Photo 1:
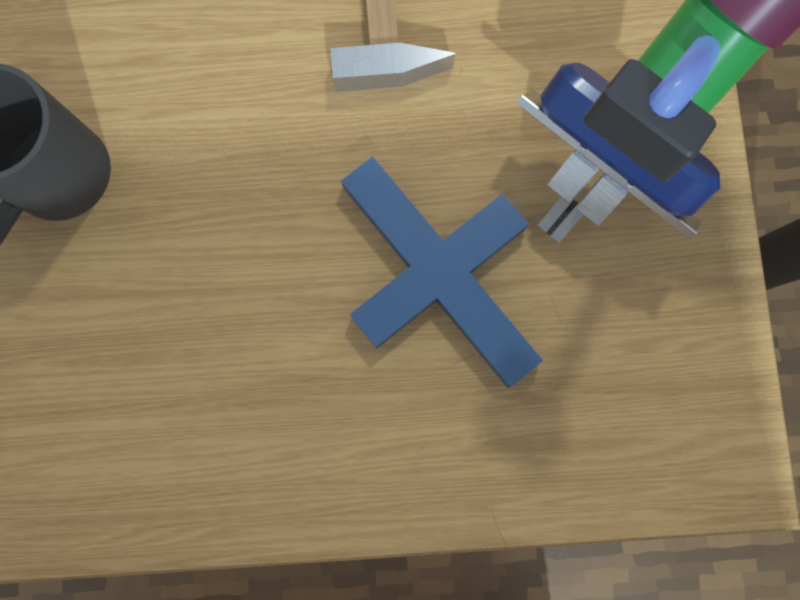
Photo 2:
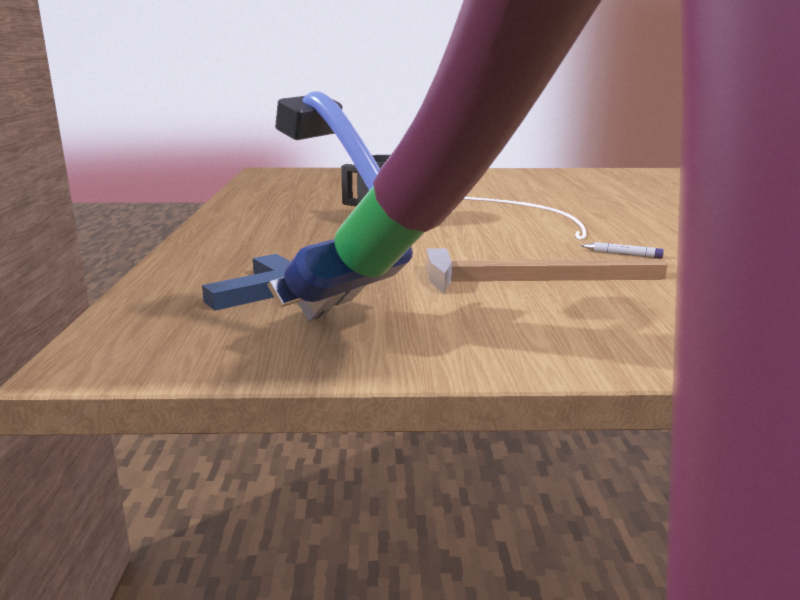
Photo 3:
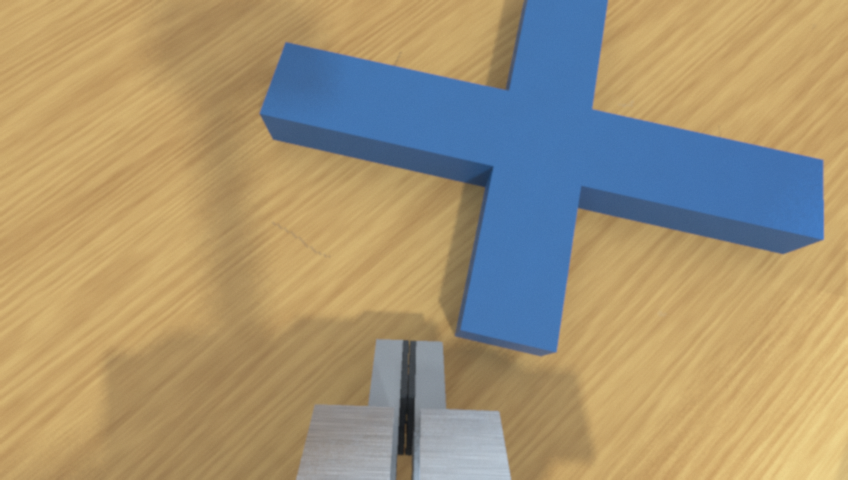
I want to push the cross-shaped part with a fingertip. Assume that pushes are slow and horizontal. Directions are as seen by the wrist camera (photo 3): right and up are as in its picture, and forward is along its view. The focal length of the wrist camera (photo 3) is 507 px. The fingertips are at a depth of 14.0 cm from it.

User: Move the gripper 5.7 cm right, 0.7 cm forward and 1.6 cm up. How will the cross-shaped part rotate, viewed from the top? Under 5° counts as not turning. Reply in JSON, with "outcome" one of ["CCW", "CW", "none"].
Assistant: {"outcome": "CCW"}

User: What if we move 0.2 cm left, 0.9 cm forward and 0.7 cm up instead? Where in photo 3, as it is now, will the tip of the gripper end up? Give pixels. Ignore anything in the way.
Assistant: (403, 337)

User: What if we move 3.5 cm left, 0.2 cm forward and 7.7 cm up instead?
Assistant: (281, 92)
